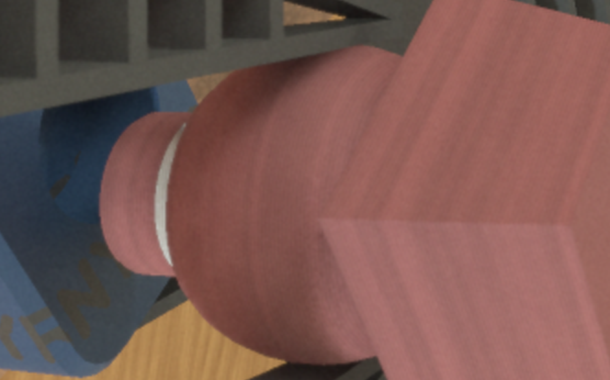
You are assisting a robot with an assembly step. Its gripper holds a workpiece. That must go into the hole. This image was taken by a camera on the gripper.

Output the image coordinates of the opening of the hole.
(103, 131)
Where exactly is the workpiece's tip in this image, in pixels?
(148, 191)
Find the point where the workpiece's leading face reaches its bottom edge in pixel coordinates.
(140, 269)
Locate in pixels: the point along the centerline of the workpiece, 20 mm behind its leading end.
(331, 200)
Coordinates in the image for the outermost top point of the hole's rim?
(114, 41)
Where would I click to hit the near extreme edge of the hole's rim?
(40, 126)
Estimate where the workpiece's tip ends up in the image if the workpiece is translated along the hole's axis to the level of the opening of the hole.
(111, 189)
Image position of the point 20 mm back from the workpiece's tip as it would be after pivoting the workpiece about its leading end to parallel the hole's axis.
(327, 202)
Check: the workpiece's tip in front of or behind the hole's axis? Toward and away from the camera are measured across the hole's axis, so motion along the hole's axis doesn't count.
Behind
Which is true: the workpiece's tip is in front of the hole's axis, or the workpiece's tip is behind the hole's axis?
Behind
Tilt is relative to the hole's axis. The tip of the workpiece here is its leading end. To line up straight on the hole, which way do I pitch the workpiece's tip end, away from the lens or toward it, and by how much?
Away from the lens, 2°
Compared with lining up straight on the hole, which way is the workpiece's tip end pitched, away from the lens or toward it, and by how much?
Toward the lens, 2°
